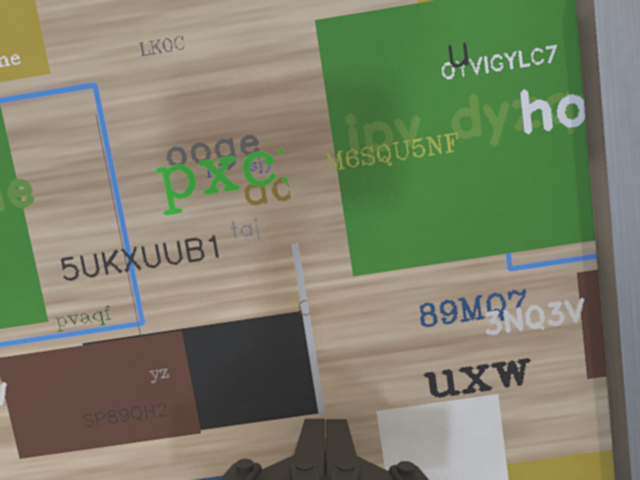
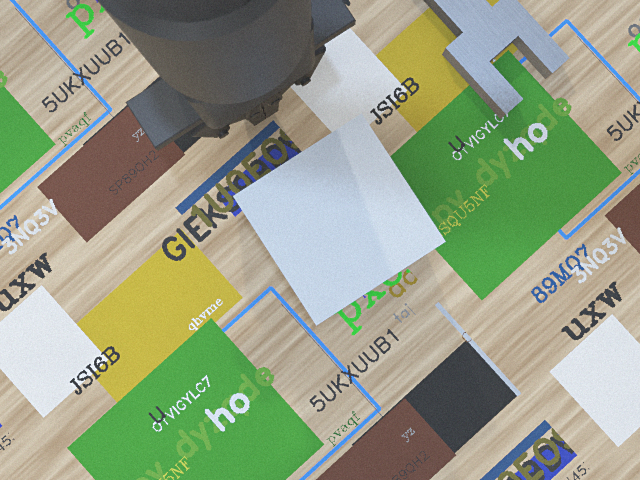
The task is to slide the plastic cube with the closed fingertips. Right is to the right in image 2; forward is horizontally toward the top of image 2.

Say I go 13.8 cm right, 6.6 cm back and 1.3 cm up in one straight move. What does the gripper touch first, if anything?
The plastic cube
